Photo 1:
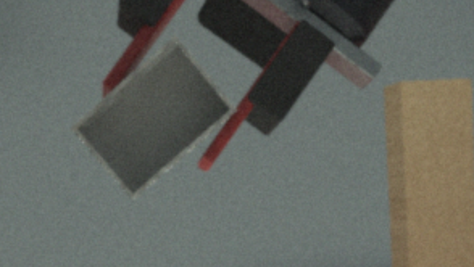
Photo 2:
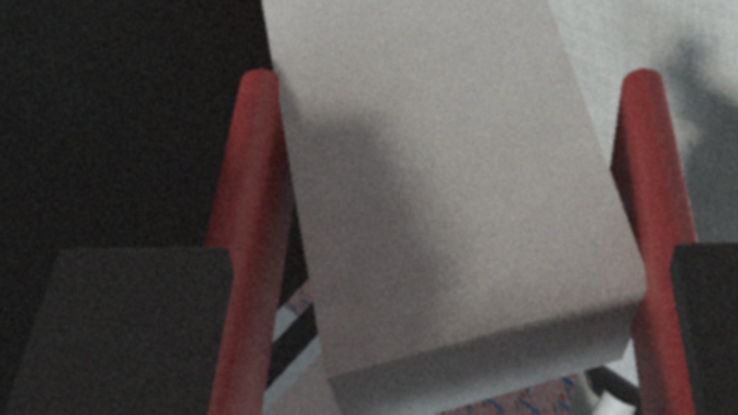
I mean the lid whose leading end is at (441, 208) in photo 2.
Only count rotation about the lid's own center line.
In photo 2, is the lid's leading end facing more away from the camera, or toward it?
Away

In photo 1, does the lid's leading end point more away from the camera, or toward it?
Toward

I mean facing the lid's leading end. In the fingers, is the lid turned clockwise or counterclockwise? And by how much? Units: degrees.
Clockwise, 14°

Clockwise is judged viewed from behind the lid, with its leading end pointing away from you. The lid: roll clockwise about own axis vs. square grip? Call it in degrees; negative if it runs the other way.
-14

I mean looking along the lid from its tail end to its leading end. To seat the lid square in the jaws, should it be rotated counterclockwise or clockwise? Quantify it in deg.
Clockwise, 14°
